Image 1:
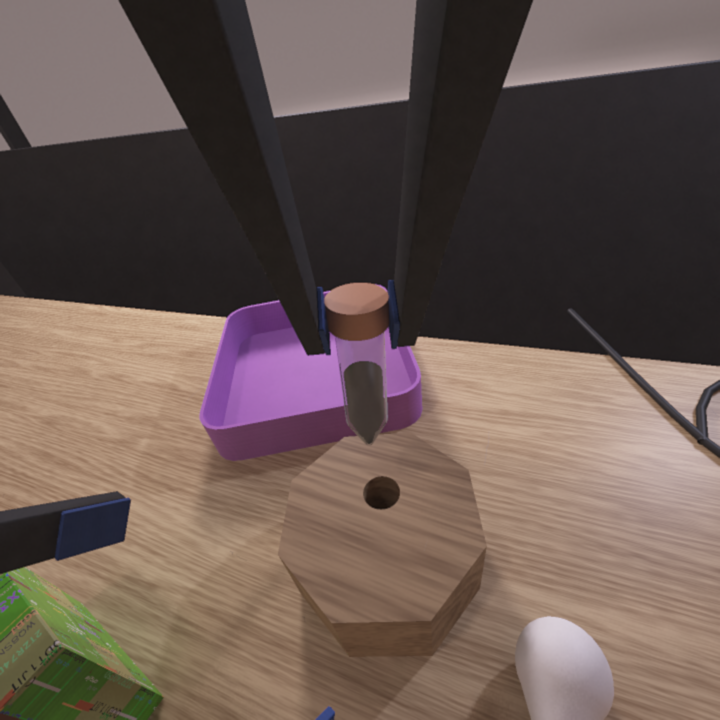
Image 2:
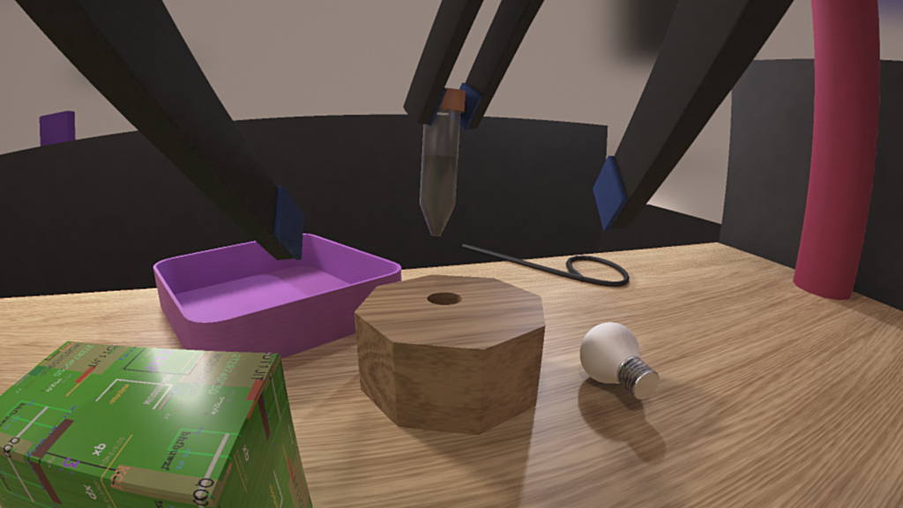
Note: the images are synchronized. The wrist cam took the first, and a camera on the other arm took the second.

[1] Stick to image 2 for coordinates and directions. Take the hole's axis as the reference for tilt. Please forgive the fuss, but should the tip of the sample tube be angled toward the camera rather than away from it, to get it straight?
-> No

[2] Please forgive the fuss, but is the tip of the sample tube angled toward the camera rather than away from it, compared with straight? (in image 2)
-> Yes

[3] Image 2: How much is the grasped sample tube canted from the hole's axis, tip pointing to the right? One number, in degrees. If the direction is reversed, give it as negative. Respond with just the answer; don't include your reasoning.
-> -2.5

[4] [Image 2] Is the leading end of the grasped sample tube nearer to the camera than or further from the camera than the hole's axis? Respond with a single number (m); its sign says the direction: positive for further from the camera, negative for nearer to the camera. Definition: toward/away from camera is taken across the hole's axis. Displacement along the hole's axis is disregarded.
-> 0.0028

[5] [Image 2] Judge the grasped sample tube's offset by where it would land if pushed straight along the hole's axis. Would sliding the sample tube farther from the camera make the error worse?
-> Yes
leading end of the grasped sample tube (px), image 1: (369, 441)
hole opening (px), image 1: (381, 492)
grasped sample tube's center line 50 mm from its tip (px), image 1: (361, 355)
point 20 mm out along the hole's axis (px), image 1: (377, 468)
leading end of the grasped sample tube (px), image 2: (435, 235)
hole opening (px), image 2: (444, 298)
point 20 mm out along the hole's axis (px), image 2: (444, 262)
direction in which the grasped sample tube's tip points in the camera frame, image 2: [-0.06, 0.97, 0.23]
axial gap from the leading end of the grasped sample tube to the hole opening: 0.0339 m
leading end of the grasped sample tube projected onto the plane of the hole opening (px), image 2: (435, 296)
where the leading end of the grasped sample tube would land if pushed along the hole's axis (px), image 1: (376, 483)

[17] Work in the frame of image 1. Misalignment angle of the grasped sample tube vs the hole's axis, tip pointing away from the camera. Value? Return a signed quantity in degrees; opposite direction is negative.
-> 0.0
